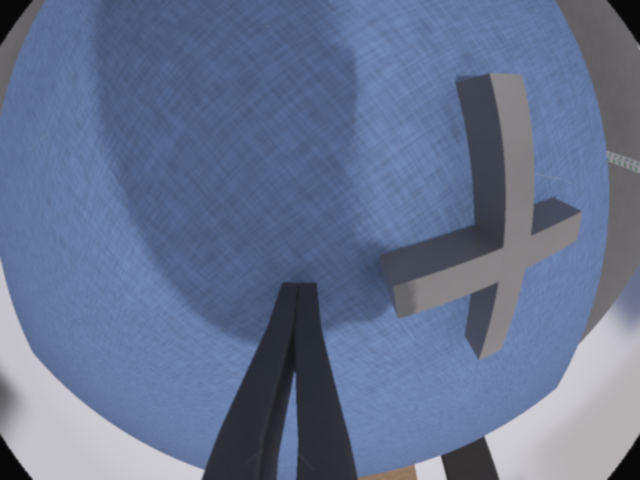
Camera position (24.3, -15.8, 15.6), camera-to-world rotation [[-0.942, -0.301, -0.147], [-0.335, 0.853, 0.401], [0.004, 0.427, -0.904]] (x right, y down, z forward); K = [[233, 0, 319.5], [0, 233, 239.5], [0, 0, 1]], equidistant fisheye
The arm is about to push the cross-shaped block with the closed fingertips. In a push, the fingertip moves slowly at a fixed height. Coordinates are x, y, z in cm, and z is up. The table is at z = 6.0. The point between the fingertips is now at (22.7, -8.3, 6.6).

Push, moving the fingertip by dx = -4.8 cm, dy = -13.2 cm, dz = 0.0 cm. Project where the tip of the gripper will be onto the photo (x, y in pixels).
(495, 89)

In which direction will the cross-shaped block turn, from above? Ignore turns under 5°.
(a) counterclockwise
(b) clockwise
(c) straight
b

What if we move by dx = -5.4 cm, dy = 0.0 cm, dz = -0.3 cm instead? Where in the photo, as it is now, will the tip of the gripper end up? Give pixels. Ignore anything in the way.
(390, 318)
